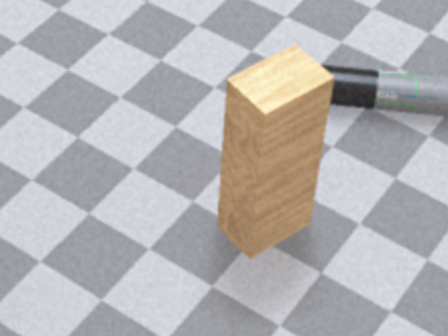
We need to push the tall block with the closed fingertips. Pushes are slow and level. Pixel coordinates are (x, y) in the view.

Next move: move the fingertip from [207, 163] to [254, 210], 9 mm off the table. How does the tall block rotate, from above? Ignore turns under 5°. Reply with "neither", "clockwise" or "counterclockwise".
counterclockwise
